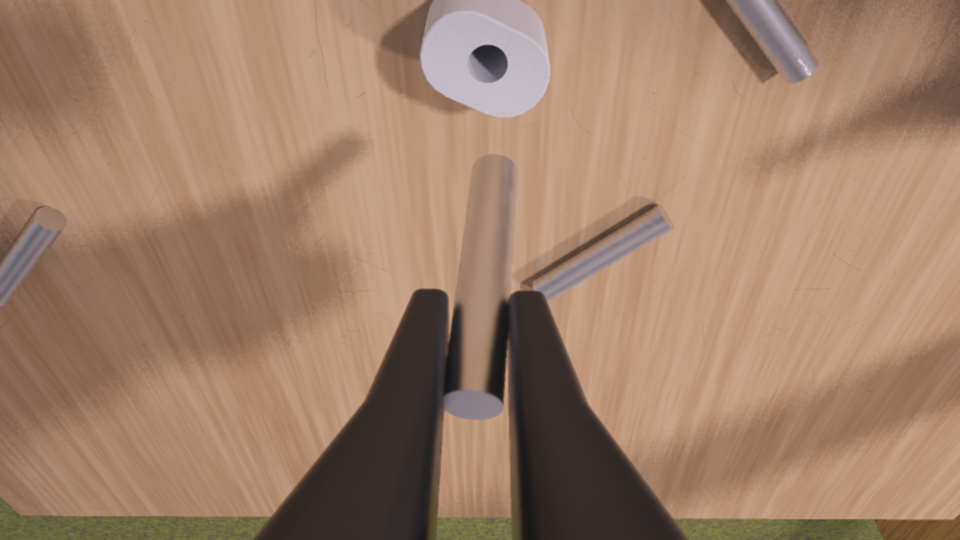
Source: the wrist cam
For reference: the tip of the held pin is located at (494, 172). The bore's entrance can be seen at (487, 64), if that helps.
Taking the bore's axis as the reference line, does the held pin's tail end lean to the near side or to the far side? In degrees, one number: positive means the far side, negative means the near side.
+8

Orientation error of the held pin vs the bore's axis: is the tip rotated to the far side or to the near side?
Near side

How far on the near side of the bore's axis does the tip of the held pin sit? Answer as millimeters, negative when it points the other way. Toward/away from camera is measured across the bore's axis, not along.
-5

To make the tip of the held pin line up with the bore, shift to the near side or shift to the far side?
Near side

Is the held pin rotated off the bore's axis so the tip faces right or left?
Right

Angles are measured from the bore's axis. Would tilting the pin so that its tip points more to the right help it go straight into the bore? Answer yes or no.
no
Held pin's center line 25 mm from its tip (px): (486, 255)
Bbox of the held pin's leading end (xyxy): [471, 154, 518, 189]
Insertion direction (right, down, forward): [0.01, -0.67, 0.74]

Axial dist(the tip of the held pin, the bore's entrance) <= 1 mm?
No
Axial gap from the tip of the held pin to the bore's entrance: 46 mm
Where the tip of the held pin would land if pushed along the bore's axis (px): (494, 81)
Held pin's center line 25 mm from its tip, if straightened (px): (495, 243)
